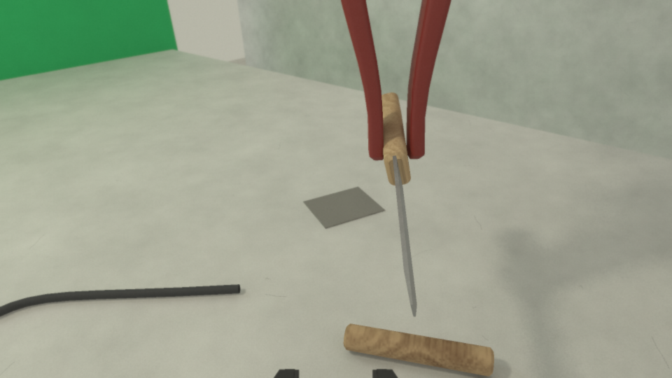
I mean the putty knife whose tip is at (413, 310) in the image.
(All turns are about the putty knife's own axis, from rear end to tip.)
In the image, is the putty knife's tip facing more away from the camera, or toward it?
Toward
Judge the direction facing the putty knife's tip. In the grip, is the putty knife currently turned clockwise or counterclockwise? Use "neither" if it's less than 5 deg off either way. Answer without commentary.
Counterclockwise
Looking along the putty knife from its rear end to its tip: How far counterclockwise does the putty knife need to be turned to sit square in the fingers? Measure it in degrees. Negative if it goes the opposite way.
12
